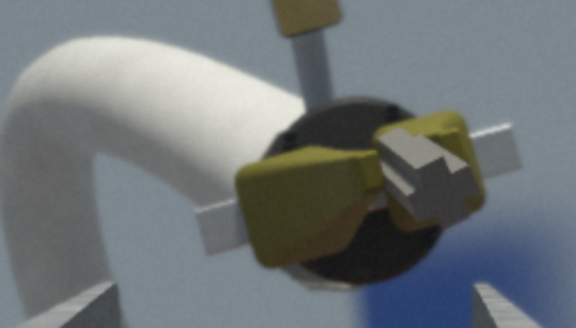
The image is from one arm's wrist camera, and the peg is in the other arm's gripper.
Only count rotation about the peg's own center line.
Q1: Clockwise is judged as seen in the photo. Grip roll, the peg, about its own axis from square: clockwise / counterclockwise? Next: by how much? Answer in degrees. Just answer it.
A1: Counterclockwise, 11°
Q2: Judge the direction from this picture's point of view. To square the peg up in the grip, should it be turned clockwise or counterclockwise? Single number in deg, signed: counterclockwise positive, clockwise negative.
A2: -11
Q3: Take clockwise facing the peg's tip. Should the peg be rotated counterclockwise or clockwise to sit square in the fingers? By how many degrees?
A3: Clockwise, 11°
